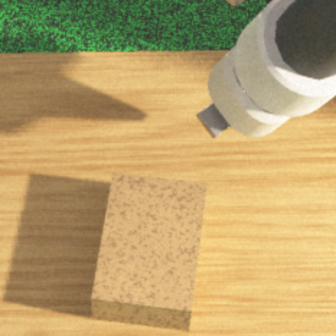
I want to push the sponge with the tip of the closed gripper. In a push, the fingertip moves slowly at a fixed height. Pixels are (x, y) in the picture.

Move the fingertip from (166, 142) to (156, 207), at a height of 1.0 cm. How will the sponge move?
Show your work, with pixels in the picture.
In the picture, it goes mostly down.
The center of mass is at (150, 250).
The push's line passes through the center of mass.
Pushing down, through the center of mass, slides it with almost no turn.
Answer: It slides along with almost no turn.
